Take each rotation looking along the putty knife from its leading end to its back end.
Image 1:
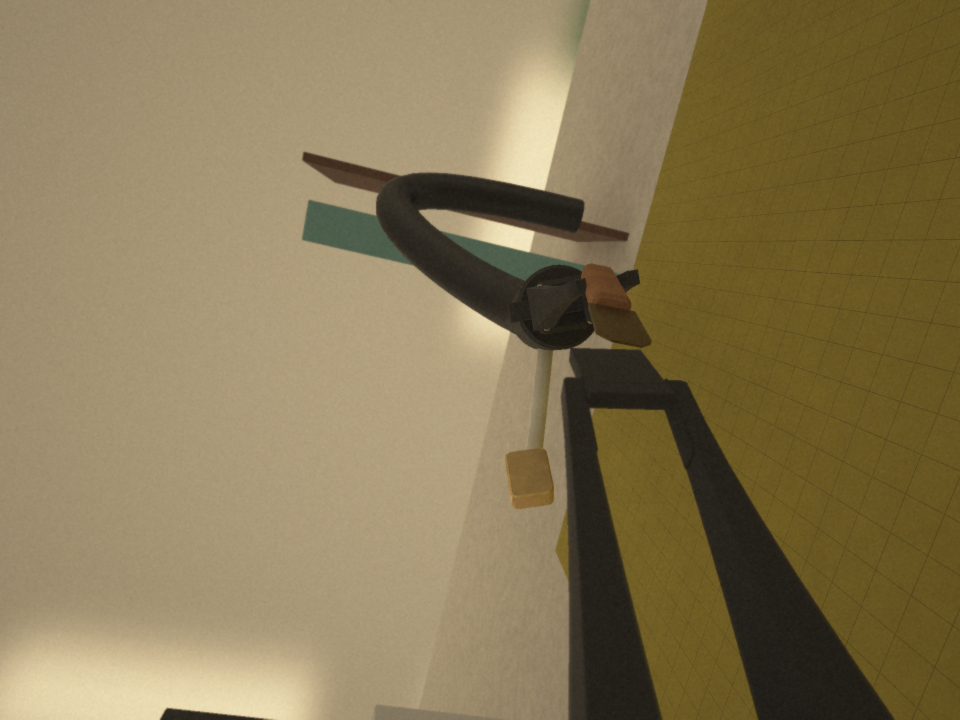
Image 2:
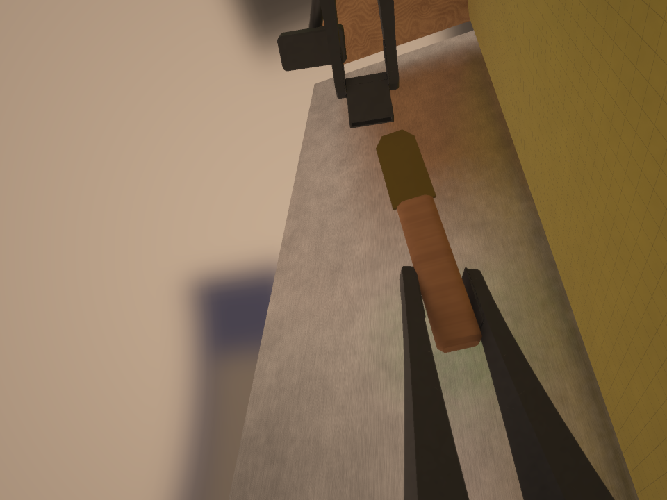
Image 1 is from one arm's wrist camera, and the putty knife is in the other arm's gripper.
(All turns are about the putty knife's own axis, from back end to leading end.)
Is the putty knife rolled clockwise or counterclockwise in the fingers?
Clockwise
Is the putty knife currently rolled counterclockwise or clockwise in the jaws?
Clockwise
